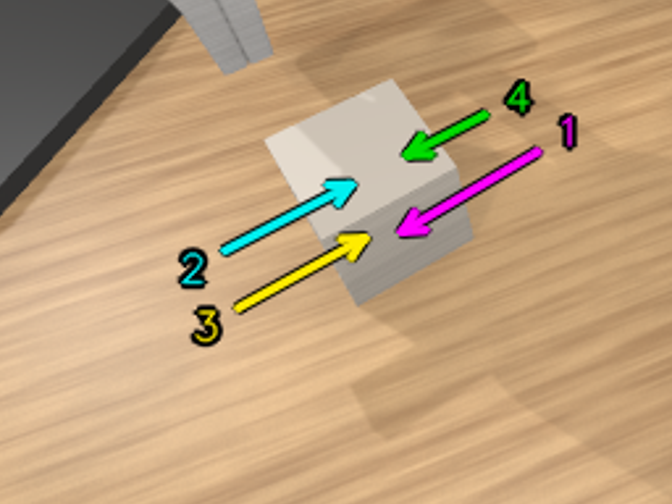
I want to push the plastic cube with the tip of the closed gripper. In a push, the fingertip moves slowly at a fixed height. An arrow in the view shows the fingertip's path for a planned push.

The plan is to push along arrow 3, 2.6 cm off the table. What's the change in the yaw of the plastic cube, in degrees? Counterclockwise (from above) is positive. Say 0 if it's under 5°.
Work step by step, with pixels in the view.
The push goes from [238, 307] to [364, 238].
In the view, it goes mostly right.
The center of mass is at [374, 191]. Projected to the push's height, it's at [370, 180].
The push's line passes below the center of mass.
Pushing right, below the center of mass, turns it counterclockwise.
Answer: 19
